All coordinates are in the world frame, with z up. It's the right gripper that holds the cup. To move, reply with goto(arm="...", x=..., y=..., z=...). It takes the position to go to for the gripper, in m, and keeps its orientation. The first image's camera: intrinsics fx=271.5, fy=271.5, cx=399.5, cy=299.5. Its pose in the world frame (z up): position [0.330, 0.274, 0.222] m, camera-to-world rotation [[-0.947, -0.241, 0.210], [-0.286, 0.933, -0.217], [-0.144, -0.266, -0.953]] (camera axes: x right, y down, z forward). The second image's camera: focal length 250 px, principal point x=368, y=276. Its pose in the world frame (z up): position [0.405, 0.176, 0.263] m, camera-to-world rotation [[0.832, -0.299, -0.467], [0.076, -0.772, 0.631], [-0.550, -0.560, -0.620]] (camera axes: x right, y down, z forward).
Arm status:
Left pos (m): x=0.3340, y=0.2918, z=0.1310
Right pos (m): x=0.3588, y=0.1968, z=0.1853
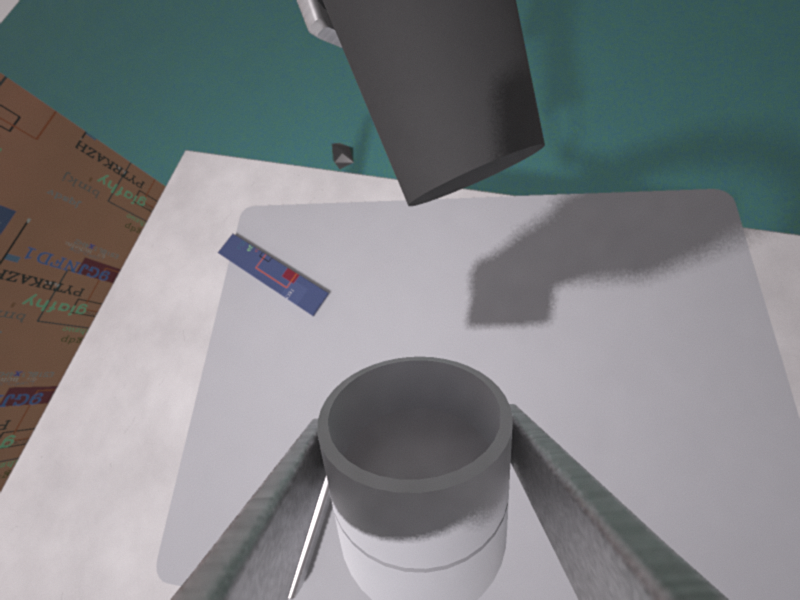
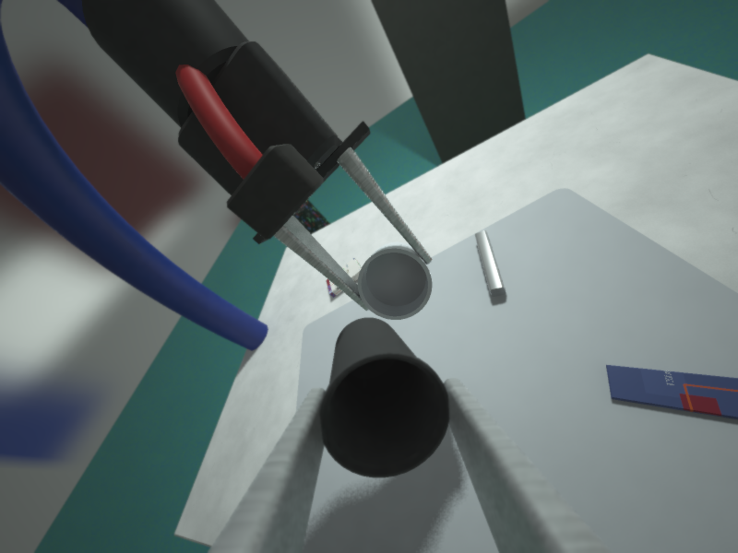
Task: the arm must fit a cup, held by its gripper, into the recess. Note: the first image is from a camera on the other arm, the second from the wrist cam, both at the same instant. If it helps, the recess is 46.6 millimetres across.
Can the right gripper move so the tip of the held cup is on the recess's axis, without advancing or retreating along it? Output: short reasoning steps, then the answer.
Now at x=0.3588, y=0.1968, z=0.1853
Move by x=0.0151, y=0.0098, z=0.0076
x: 0.3588 + 0.0151 = 0.3739
y: 0.1968 + 0.0098 = 0.2066
z: 0.1853 + 0.0076 = 0.1929
=> goto(arm="right", x=0.3739, y=0.2066, z=0.1929)
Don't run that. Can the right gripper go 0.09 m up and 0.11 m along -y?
goto(arm="right", x=0.3588, y=0.0868, z=0.2753)
